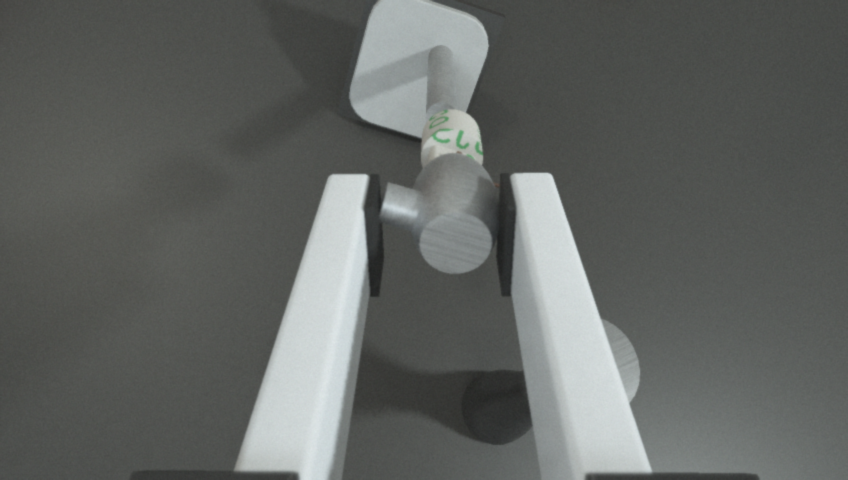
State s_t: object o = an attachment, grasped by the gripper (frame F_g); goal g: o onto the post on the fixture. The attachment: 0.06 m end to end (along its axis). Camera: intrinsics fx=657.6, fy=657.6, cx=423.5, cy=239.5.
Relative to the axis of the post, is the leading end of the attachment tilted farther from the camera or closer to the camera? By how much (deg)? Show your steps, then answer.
Leading end at (451, 136)
50 mm back along its center line: (454, 220)
If it were straight, that would be at (454, 220)
The difference has a component of 0.0 px closer to the camera
At about 3.75 px/mm, that's 0.0 / 3.75 = 0.0 mm
Its back end leans asin(0.0 / 50) = 0° that way
Answer: 0 degrees
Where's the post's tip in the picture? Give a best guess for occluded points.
(441, 117)
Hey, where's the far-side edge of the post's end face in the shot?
(441, 132)
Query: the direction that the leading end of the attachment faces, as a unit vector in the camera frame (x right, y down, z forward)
[0.02, -0.52, 0.85]
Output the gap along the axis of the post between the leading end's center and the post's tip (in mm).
15.9 mm
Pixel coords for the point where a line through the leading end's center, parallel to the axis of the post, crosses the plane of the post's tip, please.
(450, 117)
